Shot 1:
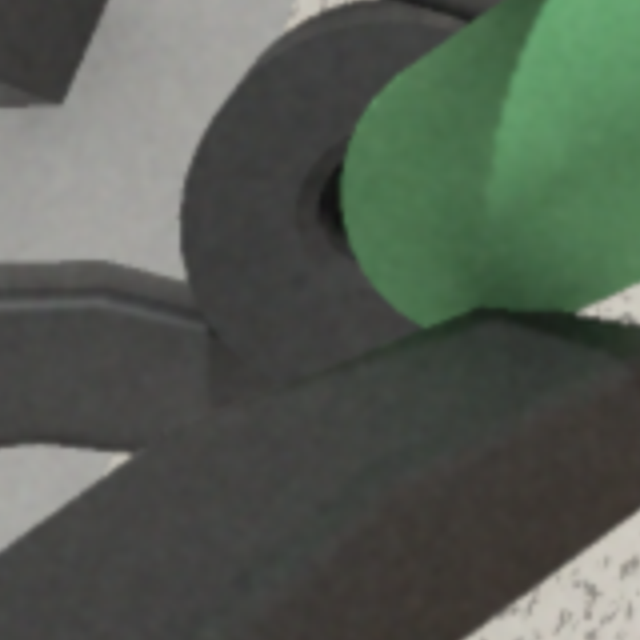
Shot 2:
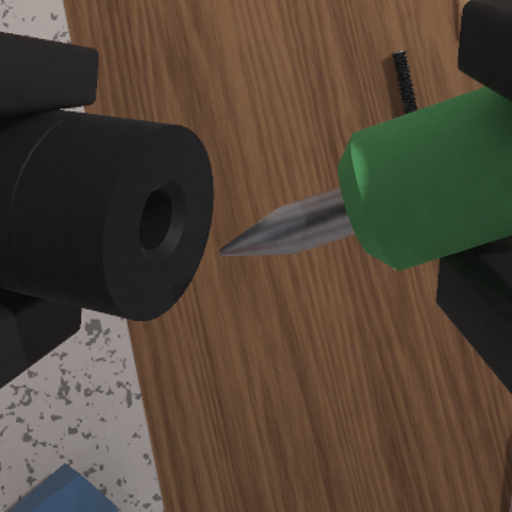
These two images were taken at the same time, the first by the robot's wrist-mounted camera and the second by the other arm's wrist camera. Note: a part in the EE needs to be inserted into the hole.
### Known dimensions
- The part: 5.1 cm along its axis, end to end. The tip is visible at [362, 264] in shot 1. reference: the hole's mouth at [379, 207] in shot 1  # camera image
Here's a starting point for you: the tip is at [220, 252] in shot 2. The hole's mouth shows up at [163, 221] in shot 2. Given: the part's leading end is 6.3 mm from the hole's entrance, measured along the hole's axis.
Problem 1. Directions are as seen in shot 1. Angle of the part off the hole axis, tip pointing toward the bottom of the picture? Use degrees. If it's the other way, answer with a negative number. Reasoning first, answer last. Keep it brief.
Tip at [362, 264]
20 mm back along its center line: [535, 162]
If it were straight, that would be at [356, 341]
The difference has a component of 162.6 px toward the top of the picture
At about 25.81 px/mm, that's 162.6 / 25.81 = 6.3 mm
Its rear end leans asin(6.3 / 20) = 18° that way, so its tip points toward the bottom of the picture
Final answer: 18
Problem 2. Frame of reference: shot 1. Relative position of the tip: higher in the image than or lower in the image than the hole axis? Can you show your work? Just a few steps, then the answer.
Tip at [362, 264], hole at [379, 207]
Gap along the axis ≈ 6.3 mm
Pushed straight in, it lands at [364, 245]
Its miss has a component of 37.0 px toward the bottom of the picture
Scale that way ≈ 21.0 px/mm
Offset = 37.0 / 21.0 = 1.8 mm
Final answer: Lower
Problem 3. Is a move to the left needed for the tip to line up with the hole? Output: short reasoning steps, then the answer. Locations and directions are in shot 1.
Tip at [362, 264], hole at [379, 207]
Gap along the axis ≈ 6.3 mm
Pushed straight in, it lands at [364, 245]
Its miss has a component of 13.4 px to the left
Scale that way ≈ 21.79 px/mm
Offset = 13.4 / 21.79 = 0.6 mm
Final answer: No
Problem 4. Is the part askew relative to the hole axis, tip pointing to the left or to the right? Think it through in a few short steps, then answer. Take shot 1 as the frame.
Tip at [362, 264]
20 mm back along its center line: [535, 162]
If it were straight, that would be at [356, 341]
The difference has a component of 174.3 px to the right
At about 26.5 px/mm, that's 174.3 / 26.5 = 6.6 mm
Its rear end leans asin(6.6 / 20) = 19° that way, so its tip points to the left
Final answer: Left
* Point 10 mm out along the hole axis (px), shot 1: [378, 235]
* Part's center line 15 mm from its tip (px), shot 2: [375, 200]
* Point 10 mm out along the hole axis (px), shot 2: [257, 238]
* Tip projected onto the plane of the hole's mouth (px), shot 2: [162, 241]
